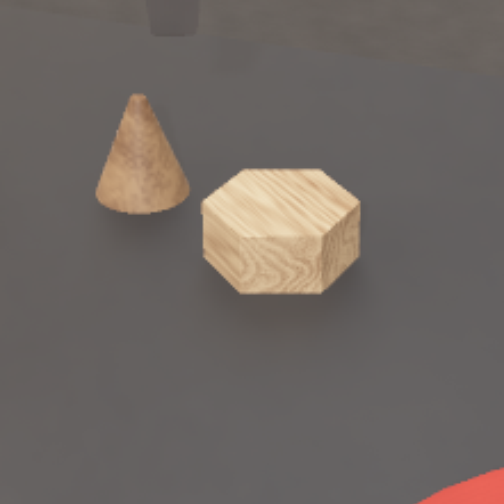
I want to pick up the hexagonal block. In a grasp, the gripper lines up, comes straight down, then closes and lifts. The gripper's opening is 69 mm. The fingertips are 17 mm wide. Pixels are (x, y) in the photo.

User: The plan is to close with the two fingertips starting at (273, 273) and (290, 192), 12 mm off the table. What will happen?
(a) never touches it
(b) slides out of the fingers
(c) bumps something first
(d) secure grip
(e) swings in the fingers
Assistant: d
